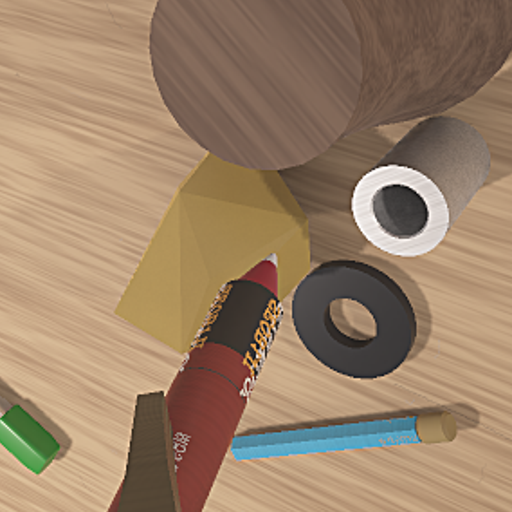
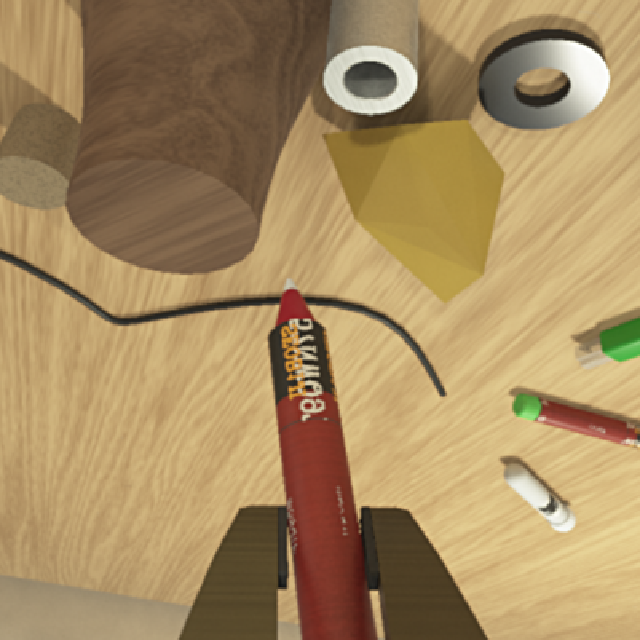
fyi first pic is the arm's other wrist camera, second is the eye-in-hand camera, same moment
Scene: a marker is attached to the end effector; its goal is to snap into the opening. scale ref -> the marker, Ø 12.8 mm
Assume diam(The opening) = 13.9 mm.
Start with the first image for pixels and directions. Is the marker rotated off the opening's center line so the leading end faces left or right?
left
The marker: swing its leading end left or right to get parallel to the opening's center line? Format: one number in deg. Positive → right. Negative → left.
9
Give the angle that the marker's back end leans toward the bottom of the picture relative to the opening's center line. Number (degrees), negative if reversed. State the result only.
10
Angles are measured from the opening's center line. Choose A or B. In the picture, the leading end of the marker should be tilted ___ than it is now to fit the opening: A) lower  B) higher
A
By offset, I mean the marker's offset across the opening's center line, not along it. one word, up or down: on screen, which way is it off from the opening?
up
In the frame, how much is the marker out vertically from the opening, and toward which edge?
14 mm, toward the top edge
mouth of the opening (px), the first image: (399, 211)
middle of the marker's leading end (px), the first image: (273, 255)
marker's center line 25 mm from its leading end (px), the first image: (234, 339)
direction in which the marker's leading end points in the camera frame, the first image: [0.40, -0.54, 0.74]
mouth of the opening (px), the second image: (369, 81)
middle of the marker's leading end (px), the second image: (289, 280)
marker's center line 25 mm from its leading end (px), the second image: (302, 373)
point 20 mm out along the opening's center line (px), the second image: (365, 139)
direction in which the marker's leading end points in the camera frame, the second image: [-0.10, -0.76, 0.65]
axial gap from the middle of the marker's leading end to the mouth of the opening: 60 mm
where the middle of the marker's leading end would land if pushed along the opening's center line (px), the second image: (312, 89)
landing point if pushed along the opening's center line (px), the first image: (377, 153)
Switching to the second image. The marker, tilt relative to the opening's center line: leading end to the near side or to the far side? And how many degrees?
7° to the far side
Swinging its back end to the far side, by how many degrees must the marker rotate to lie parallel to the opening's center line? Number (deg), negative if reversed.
7
